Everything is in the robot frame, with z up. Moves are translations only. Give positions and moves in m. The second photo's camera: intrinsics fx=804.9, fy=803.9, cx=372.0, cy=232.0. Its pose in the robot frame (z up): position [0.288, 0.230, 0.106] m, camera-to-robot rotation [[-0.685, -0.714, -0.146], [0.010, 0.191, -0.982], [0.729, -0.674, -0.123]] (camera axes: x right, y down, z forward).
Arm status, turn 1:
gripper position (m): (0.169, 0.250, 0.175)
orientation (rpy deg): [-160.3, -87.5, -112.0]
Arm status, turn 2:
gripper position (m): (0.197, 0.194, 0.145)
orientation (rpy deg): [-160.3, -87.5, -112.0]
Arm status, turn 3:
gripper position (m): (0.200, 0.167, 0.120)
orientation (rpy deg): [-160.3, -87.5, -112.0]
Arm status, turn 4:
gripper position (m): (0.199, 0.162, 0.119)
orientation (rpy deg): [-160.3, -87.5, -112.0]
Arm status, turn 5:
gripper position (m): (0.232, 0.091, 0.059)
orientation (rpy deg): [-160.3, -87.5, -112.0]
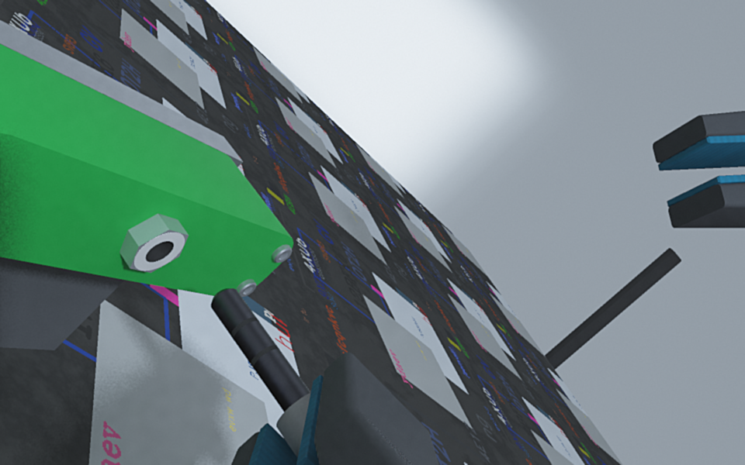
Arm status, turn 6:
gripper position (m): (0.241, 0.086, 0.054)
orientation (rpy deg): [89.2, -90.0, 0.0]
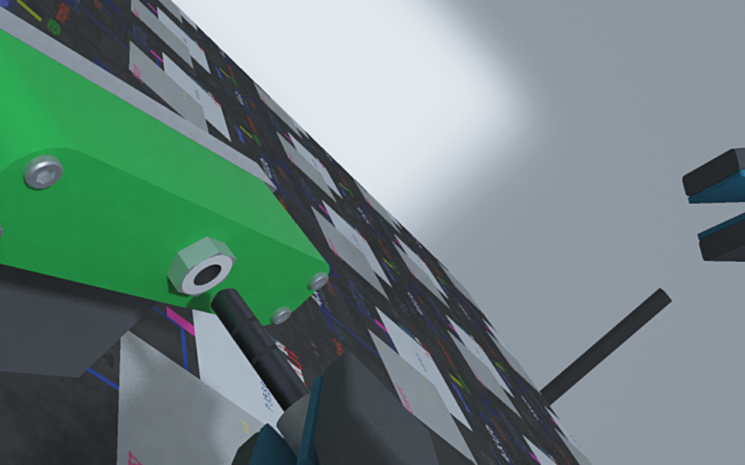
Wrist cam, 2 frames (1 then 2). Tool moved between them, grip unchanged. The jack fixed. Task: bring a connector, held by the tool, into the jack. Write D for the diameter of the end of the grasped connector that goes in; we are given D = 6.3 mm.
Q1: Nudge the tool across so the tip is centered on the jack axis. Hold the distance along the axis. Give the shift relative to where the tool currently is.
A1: (0.000, 0.000, 0.000)
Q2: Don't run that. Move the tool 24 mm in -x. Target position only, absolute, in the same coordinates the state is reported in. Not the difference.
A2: (0.217, 0.086, 0.054)
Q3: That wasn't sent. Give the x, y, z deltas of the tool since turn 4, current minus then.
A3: (0.042, -0.076, -0.065)
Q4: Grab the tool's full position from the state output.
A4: (0.241, 0.086, 0.054)
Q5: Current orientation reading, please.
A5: [89.2, -90.0, 0.0]
